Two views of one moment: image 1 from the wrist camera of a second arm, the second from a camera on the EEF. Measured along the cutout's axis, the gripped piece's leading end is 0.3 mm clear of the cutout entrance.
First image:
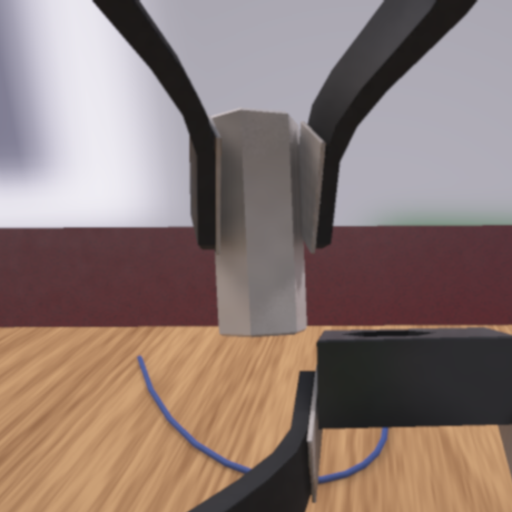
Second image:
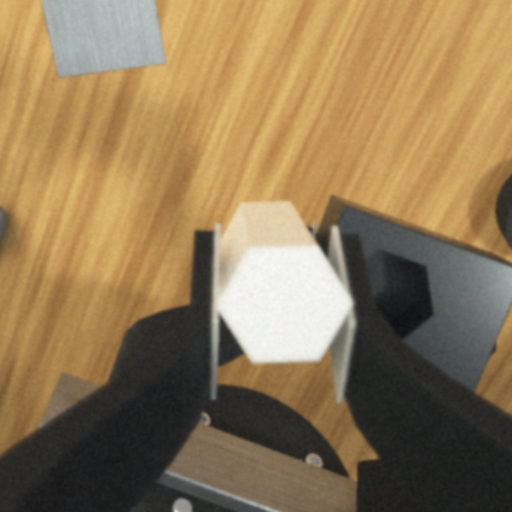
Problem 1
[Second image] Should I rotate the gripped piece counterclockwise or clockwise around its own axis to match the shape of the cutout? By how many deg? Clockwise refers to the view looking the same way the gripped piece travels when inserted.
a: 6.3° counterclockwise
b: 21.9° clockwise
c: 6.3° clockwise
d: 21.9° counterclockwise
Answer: b

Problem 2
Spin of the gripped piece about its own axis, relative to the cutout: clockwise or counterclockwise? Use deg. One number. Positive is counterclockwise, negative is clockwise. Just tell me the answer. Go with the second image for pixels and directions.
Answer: +21.9

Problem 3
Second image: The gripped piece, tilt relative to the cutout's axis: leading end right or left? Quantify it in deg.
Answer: 1.1° right

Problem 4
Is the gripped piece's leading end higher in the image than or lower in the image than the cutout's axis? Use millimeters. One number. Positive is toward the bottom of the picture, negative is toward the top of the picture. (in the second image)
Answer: -10.6

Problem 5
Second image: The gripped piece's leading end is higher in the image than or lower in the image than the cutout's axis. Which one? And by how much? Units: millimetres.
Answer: 10.6 mm higher

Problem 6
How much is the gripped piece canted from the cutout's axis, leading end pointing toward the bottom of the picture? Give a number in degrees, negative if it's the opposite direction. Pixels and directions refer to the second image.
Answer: -0.6

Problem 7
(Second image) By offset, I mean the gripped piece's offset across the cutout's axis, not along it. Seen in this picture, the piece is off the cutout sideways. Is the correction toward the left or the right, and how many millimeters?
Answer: Toward the right, 22.6 mm

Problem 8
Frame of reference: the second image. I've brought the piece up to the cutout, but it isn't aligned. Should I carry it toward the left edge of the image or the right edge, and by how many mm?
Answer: The right edge, 22.6 mm
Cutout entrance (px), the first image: (388, 333)
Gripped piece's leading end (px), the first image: (264, 333)
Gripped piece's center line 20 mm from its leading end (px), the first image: (259, 233)
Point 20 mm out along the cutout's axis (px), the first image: (387, 231)
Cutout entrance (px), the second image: (386, 298)
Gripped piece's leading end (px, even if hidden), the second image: (266, 242)
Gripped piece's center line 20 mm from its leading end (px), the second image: (273, 267)
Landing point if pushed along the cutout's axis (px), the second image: (266, 242)
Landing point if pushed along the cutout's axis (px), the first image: (264, 335)
